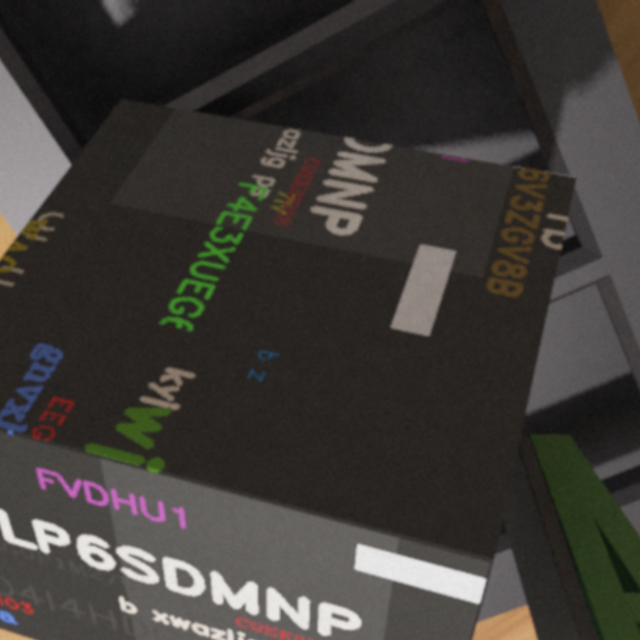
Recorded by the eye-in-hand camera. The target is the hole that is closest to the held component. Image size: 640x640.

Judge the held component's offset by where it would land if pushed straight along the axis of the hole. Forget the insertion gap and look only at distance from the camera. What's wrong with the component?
Too close to the camera.
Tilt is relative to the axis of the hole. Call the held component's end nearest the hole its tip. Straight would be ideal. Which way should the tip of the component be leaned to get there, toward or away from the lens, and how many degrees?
Away from the lens, 9°
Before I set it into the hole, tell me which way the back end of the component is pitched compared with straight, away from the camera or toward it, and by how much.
Away from the camera by 9°
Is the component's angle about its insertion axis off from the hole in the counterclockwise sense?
No.
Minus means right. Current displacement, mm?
3.9 mm
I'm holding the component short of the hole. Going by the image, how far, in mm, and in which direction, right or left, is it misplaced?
3.9 mm, left
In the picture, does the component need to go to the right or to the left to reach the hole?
It needs to go to the right.
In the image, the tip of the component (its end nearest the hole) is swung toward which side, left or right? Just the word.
right
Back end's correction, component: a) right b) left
a
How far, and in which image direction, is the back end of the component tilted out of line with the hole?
22° to the left
